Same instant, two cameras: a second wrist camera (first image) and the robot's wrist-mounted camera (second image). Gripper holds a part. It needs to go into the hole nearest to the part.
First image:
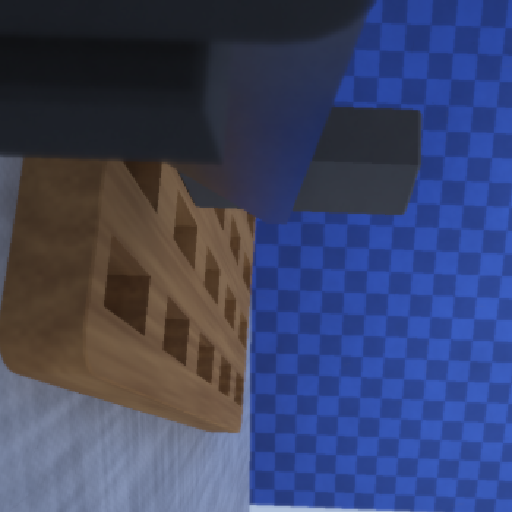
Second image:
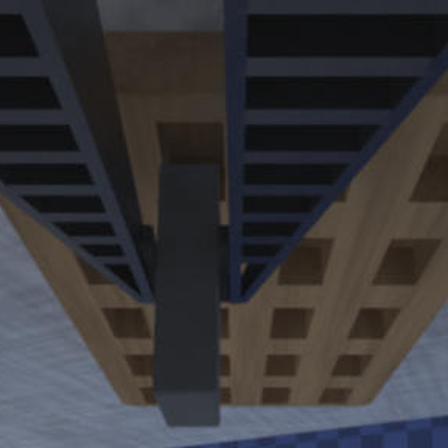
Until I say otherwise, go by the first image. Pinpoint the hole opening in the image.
(143, 158)
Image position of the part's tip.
(184, 158)
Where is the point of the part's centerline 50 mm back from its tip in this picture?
(404, 166)
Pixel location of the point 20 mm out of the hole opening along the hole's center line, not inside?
(230, 162)
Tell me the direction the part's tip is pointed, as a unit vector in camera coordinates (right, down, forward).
[-1.00, -0.04, 0.01]
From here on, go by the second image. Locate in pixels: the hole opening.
(193, 165)
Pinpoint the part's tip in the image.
(193, 198)
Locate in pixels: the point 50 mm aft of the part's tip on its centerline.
(189, 403)
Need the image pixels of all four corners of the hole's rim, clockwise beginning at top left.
(154, 122), (224, 122), (226, 201), (168, 201)
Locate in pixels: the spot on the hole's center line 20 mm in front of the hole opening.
(192, 241)
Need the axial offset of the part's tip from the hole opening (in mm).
9.6 mm
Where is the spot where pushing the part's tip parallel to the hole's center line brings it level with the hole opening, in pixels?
(193, 162)
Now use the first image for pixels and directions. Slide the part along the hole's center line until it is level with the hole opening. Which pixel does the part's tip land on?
(142, 156)
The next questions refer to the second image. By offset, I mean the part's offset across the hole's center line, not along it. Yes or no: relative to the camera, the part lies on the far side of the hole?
No
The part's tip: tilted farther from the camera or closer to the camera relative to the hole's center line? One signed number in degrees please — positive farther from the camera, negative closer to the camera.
0
